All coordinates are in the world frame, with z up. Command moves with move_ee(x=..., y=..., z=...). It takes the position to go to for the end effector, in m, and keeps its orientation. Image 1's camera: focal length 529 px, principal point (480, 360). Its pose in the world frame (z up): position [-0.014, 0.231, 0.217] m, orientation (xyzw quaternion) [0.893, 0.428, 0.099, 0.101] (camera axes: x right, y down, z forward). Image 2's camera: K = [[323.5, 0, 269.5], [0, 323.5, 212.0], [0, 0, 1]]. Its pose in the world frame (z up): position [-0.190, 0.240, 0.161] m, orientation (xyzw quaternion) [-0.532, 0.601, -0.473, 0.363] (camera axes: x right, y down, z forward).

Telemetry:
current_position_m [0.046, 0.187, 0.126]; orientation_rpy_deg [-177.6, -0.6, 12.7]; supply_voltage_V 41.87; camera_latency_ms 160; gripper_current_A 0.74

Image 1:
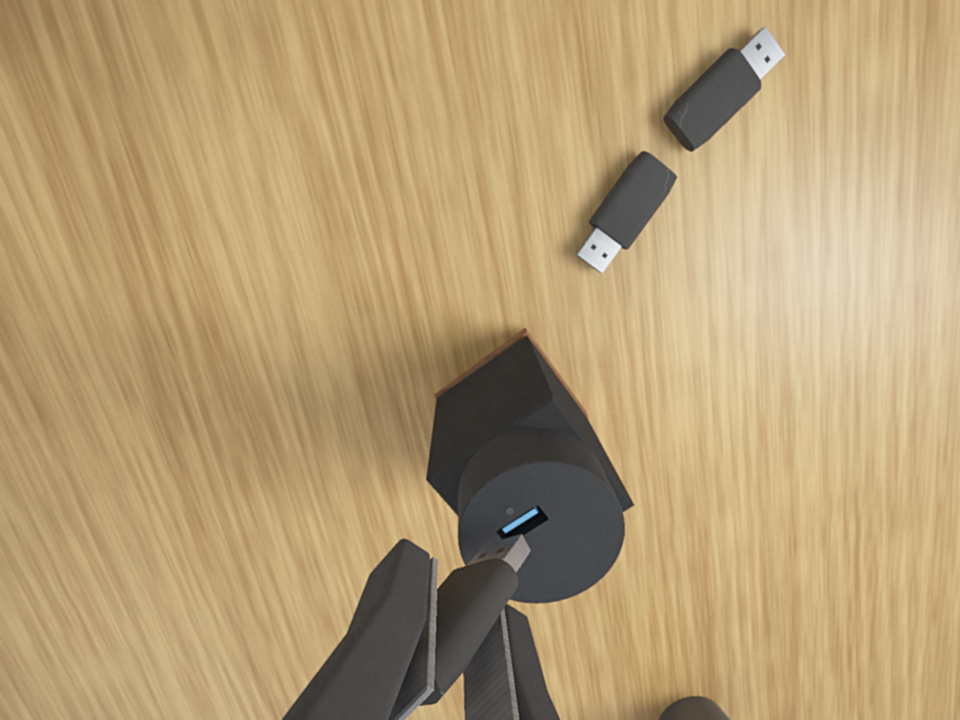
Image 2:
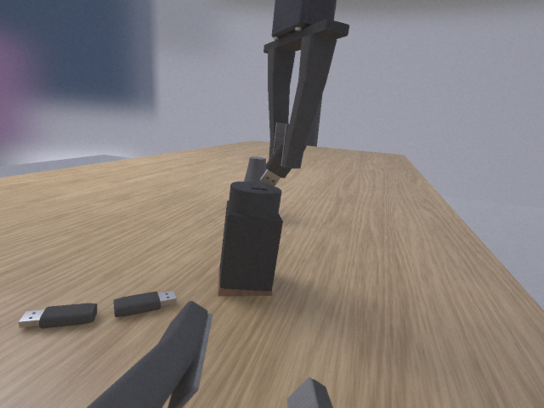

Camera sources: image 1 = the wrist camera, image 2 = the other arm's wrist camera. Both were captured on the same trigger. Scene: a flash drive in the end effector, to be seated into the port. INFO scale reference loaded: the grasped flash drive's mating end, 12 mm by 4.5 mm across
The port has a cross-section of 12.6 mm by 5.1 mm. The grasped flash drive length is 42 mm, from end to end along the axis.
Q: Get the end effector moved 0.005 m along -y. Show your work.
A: Now at [0.046, 0.187, 0.126]
Move by [0.000, -0.005, 0.000]
x: 0.046 + 0.000 = 0.046
y: 0.187 - 0.005 = 0.182
z: 0.126 + 0.000 = 0.126
Answer: move_ee(x=0.046, y=0.182, z=0.126)
